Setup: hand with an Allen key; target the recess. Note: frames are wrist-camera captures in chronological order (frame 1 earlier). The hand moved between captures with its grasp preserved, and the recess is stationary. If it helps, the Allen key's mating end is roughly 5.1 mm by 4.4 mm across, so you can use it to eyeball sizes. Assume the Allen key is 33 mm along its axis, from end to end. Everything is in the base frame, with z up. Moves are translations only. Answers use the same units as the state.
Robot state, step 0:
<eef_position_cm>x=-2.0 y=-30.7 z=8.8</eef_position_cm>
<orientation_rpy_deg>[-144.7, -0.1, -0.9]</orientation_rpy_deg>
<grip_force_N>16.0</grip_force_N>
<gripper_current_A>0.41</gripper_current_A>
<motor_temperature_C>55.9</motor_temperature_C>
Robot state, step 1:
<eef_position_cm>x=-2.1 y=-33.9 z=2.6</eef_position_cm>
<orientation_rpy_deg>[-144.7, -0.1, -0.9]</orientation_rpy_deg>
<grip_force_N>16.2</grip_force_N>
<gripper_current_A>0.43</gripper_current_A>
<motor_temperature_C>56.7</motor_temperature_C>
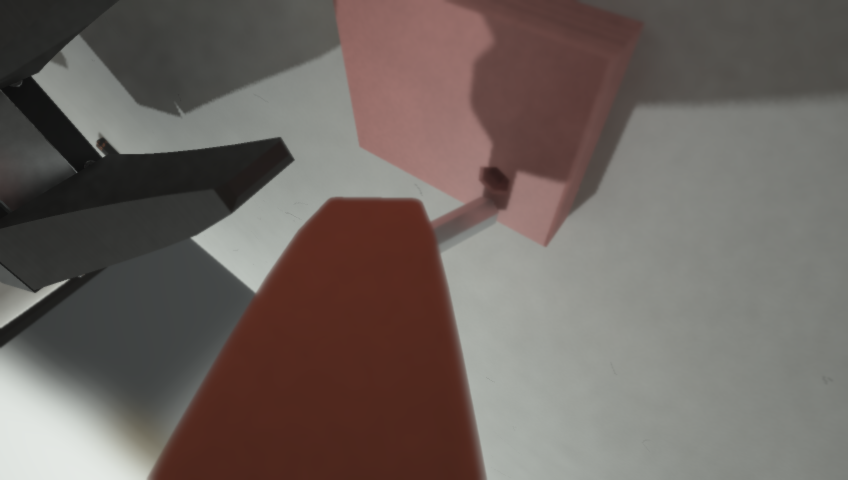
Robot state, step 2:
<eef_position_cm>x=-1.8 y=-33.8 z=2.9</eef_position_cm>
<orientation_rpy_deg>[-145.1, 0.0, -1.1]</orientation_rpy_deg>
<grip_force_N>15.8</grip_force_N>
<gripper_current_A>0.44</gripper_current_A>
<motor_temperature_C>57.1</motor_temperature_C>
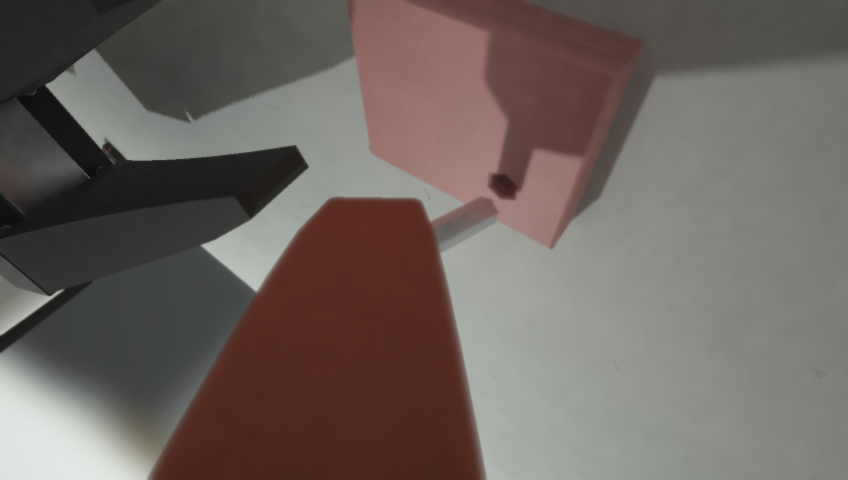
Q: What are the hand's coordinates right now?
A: x=-1.8 y=-33.8 z=2.9
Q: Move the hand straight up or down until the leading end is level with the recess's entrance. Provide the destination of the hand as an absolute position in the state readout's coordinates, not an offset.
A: x=-1.8 y=-33.8 z=2.6
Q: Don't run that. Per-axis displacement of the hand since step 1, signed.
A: x=0.3 y=0.1 z=0.3
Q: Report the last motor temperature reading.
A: 57.1 C
